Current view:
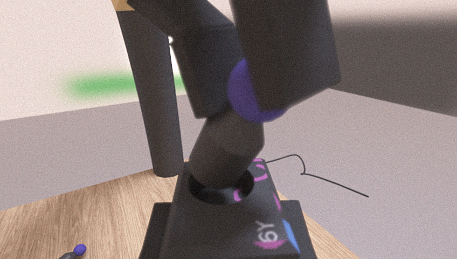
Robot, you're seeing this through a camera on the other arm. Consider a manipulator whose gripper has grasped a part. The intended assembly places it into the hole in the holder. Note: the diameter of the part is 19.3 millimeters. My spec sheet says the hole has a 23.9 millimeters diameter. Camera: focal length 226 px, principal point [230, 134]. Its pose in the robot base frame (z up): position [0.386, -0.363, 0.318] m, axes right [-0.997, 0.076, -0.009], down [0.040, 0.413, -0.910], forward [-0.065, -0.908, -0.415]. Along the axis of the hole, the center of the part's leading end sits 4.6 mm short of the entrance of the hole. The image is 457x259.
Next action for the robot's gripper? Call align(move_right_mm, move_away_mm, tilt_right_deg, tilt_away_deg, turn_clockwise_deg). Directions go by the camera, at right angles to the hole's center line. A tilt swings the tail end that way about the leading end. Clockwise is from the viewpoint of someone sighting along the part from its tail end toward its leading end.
align(2.2, -2.5, -22, 20, 0)

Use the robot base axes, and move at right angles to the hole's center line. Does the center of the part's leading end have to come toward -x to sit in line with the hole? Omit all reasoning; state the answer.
yes

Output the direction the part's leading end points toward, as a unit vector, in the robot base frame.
[0.37, -0.35, -0.86]

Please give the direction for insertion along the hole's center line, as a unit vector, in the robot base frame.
[0.00, -0.03, -1.00]

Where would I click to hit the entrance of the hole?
[221, 180]

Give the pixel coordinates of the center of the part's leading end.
[214, 166]

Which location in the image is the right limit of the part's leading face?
[237, 170]

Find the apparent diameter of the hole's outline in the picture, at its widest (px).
67 px

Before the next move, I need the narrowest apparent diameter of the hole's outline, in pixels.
42 px

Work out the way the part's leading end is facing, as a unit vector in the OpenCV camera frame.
[-0.39, 0.65, 0.65]

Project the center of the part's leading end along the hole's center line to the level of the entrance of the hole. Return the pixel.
[214, 176]

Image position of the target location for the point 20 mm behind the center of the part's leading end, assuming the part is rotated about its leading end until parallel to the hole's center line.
[212, 113]
